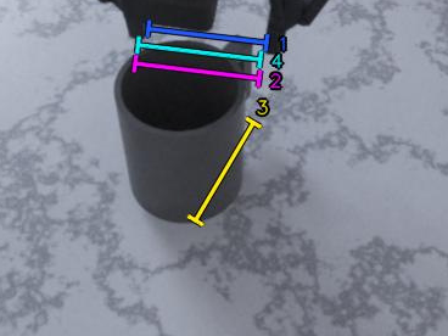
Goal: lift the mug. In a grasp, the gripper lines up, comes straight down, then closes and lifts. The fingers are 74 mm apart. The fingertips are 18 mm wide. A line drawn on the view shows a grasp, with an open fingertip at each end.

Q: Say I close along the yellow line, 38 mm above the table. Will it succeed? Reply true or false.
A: false
